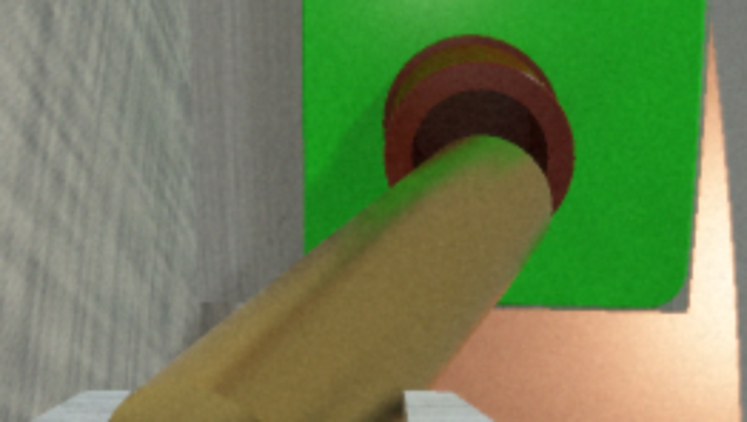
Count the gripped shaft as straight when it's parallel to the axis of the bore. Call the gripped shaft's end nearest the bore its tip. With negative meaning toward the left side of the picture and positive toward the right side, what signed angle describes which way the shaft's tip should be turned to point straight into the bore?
-19°

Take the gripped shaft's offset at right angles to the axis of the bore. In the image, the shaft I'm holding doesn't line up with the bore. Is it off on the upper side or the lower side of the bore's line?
lower

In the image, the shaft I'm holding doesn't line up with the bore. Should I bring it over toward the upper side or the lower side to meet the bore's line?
upper

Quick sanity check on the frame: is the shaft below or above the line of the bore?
Below

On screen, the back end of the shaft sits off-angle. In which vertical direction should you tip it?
Up

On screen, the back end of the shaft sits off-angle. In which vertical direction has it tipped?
Down

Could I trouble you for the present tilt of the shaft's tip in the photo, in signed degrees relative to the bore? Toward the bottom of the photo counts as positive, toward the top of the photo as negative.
-5°
